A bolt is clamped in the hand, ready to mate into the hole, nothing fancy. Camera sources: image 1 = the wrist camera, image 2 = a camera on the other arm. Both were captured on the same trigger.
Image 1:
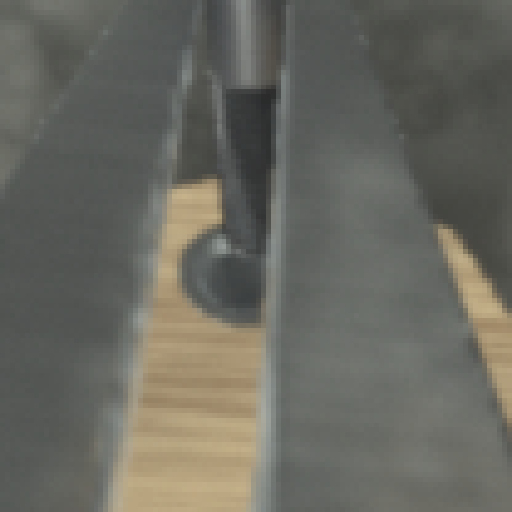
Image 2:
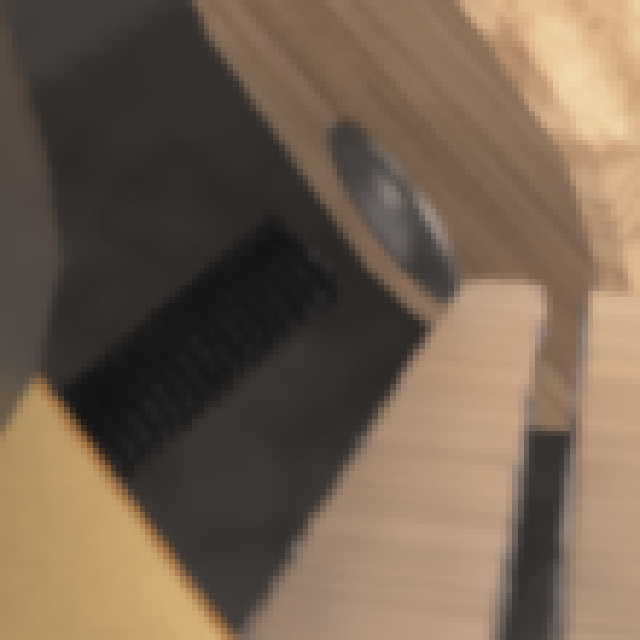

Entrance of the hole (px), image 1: (243, 271)
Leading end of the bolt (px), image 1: (257, 231)
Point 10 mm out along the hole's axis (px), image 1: (248, 231)
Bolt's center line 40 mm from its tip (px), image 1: (248, 50)
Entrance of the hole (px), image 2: (390, 214)
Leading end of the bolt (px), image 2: (305, 256)
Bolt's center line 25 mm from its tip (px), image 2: (122, 410)
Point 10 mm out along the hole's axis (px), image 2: (312, 267)
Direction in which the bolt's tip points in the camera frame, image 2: [0.71, -0.62, 0.33]
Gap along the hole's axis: 9.8 mm
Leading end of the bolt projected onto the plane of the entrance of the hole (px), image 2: (381, 205)
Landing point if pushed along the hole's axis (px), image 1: (252, 270)
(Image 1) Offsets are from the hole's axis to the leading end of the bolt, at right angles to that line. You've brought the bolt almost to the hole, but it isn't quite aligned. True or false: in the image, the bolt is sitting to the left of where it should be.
False
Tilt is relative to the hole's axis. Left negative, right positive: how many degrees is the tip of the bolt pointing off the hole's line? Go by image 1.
7°
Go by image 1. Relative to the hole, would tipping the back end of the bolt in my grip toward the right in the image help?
Yes
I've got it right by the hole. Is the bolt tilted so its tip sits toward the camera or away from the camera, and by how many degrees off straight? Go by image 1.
Tip away from the camera, 3°
